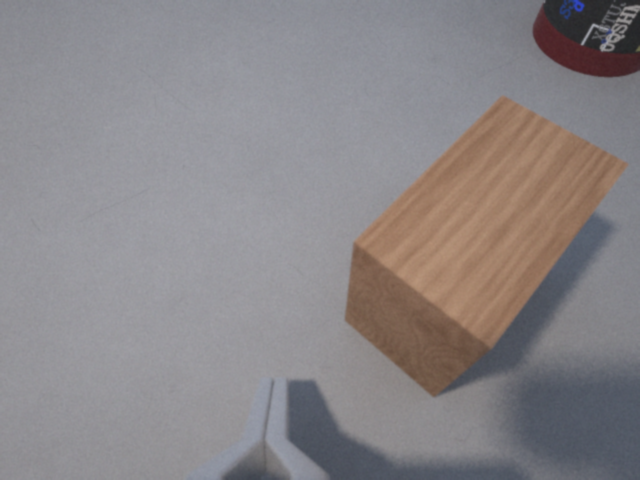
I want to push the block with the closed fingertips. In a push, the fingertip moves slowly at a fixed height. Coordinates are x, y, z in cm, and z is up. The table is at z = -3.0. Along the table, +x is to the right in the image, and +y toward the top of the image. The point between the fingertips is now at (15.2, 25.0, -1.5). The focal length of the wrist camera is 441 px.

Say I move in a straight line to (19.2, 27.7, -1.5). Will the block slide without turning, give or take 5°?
Yes.

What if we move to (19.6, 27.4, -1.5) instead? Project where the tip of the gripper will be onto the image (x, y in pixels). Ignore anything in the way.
(401, 324)
